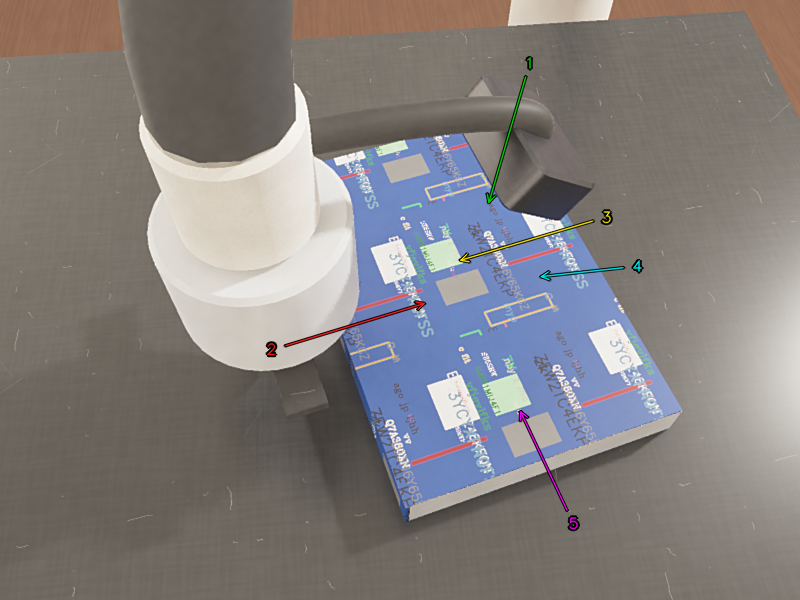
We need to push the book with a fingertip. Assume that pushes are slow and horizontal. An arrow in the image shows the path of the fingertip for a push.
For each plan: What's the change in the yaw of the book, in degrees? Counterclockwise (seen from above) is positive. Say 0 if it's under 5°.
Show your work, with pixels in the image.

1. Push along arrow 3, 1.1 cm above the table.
Center of mass: (462, 291)
Path: (593, 220) to (460, 260)
Looking along the push, its line passes 2.0 cm right of the center of mass.
Pushing on the right turns it counterclockwise.
Answer: 6
